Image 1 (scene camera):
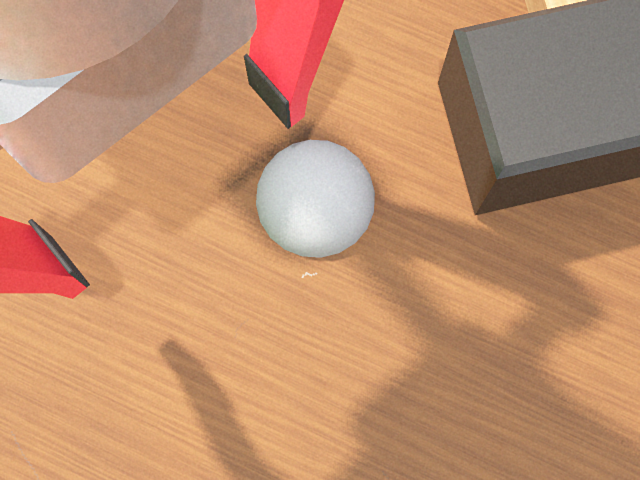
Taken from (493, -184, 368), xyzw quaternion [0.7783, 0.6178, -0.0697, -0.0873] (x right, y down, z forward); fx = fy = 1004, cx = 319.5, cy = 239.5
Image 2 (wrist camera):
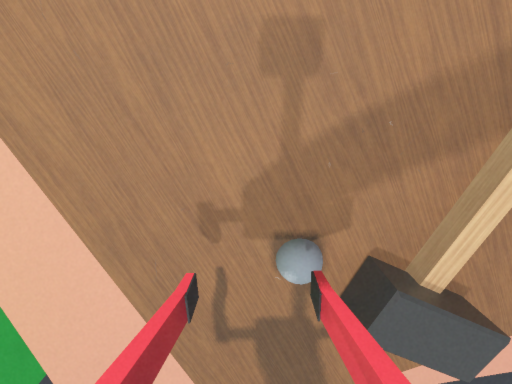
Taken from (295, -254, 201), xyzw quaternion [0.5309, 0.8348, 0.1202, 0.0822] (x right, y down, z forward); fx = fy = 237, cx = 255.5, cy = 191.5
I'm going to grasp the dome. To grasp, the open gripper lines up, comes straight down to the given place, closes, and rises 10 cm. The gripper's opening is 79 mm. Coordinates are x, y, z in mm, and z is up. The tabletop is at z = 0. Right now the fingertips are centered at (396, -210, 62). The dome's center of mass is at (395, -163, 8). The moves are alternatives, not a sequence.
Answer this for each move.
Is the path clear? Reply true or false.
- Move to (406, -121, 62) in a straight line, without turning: true
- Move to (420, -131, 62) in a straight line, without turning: true
